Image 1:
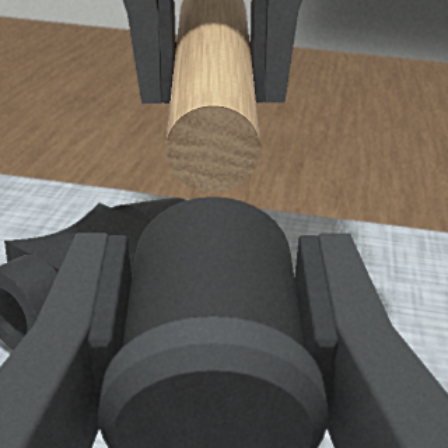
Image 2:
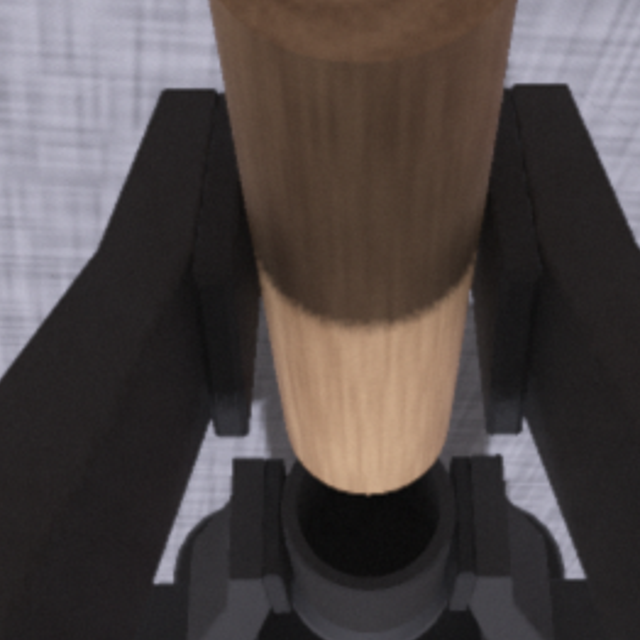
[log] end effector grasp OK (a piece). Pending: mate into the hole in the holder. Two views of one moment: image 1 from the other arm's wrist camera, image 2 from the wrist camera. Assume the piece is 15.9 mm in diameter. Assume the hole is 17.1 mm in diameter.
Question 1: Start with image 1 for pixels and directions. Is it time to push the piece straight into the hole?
Yes. It's lined up and straight, so slide it straight in.
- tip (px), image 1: (213, 150)
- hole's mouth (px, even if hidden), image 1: (213, 262)
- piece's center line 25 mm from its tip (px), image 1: (213, 87)
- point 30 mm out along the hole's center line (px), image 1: (213, 152)
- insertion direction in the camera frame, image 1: [0.00, 0.68, -0.74]
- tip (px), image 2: (367, 413)
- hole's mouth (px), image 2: (368, 504)
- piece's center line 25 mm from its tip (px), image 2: (366, 299)
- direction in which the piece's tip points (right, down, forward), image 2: [0.03, 0.48, 0.88]
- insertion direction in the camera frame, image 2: [0.03, 0.48, 0.88]
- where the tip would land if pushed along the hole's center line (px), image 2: (368, 504)
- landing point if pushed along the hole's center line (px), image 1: (213, 262)
